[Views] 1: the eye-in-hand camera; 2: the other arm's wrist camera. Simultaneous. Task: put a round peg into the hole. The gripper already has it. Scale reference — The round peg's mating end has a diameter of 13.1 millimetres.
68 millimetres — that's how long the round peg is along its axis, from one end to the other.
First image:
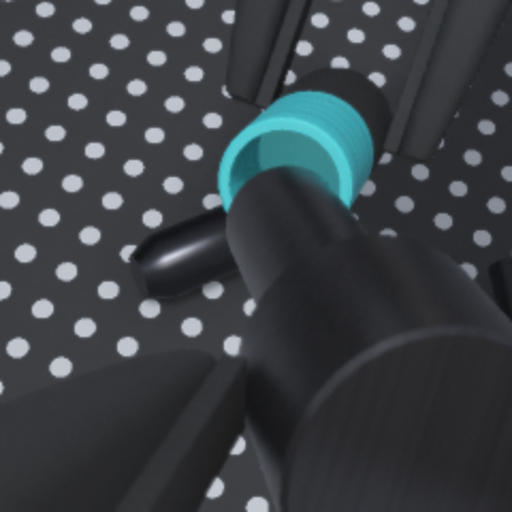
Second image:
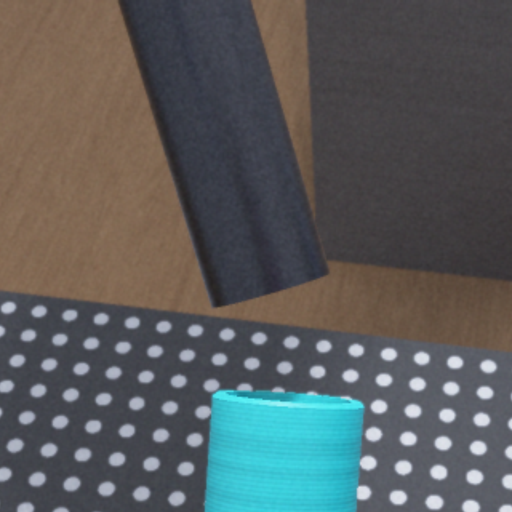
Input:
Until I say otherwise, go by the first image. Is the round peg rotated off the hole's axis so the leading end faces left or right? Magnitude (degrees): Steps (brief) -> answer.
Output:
Leading end at x=284, y=223
50 mm back along its center line: x=383, y=387
If it were straight, that would be at x=153, y=395
The difference has a component of 220.3 px right
At about 12.26 px/mm, that's 220.3 / 12.26 = 18.0 mm
Its rear end leans asin(18.0 / 50) = 21° that way, so its leading end points left
So: left, 21 degrees
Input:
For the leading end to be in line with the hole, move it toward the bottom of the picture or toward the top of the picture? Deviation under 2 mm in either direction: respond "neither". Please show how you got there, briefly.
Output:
Leading end at x=284, y=223, hole at x=284, y=184
Gap along the axis ≈ 11.2 mm
Pushed straight in, it lands at x=304, y=197
Its miss has a component of 12.0 px toward the bottom of the picture
Scale that way ≈ 8.22 px/mm
Offset = 12.0 / 8.22 = 1.5 mm
So: neither
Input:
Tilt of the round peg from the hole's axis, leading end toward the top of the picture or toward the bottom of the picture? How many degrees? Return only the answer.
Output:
0 degrees
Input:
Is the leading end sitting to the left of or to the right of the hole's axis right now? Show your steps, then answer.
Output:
Leading end at x=284, y=223, hole at x=284, y=184
Gap along the axis ≈ 11.2 mm
Pushed straight in, it lands at x=304, y=197
Its miss has a component of 20.0 px right
Scale that way ≈ 8.35 px/mm
Offset = 20.0 / 8.35 = 2.4 mm
So: right
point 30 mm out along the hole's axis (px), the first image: x=221, y=260
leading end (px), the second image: x=271, y=290
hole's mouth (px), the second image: x=288, y=397
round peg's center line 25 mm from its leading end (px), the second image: x=201, y=57
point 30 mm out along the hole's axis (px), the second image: x=309, y=112
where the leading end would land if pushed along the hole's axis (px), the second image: x=263, y=395
